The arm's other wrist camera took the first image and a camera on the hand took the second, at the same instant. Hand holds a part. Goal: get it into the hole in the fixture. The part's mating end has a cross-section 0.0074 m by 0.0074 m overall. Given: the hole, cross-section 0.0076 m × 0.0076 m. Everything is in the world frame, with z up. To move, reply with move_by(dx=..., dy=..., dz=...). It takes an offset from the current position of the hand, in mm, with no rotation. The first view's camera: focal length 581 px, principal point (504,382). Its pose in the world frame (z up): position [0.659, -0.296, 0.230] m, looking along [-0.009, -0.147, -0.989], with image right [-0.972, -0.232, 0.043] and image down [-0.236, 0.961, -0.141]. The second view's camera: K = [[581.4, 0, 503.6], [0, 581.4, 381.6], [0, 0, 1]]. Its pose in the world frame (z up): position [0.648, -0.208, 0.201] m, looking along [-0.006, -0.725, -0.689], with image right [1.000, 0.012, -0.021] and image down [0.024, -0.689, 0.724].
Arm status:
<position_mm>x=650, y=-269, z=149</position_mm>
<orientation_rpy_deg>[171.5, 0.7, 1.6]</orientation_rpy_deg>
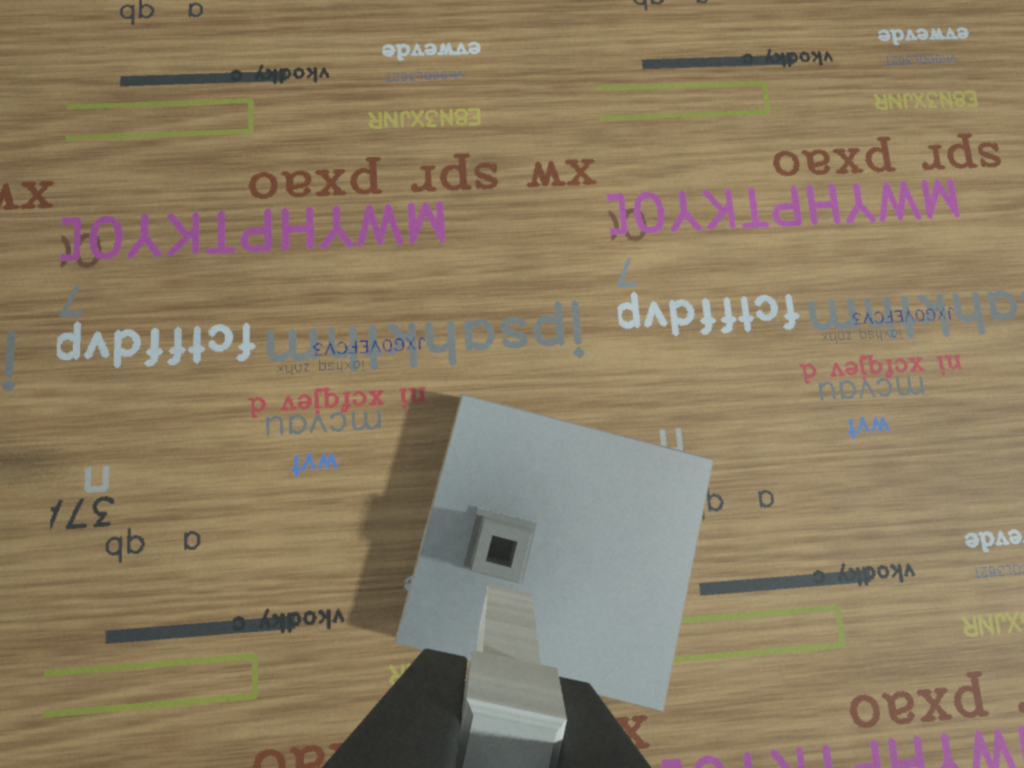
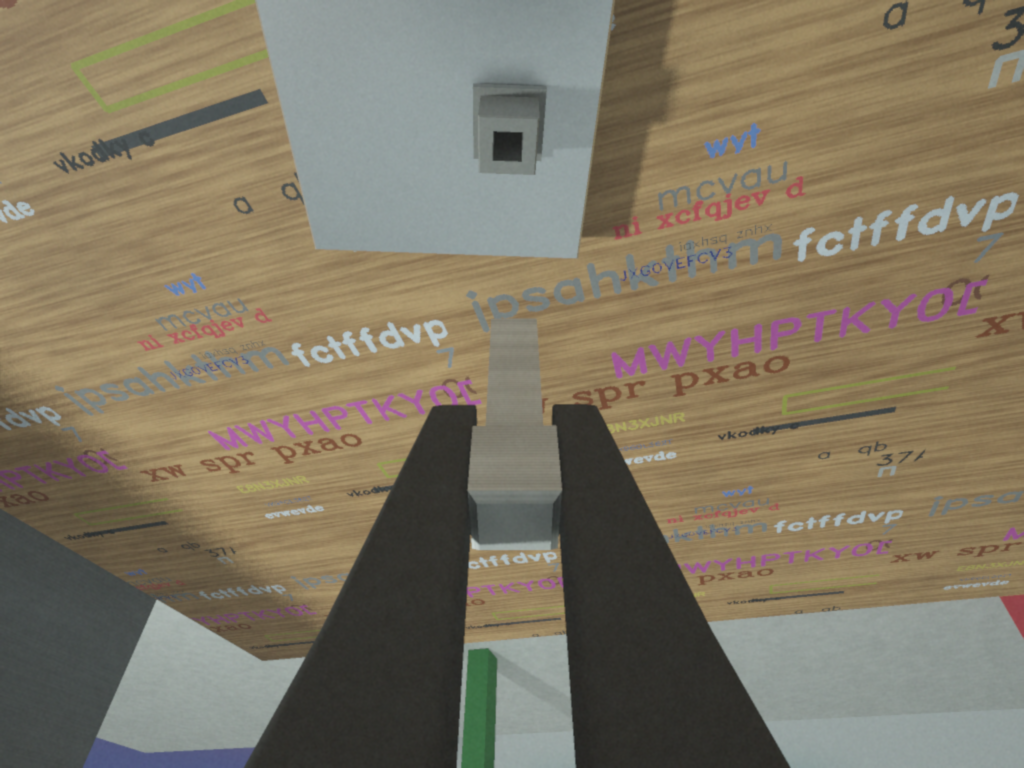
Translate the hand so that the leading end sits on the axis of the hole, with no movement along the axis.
move_by(dx=-2, dy=0, dz=0)
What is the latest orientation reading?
[171.5, 0.7, 1.6]
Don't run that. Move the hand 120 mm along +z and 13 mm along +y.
move_by(dx=0, dy=13, dz=120)
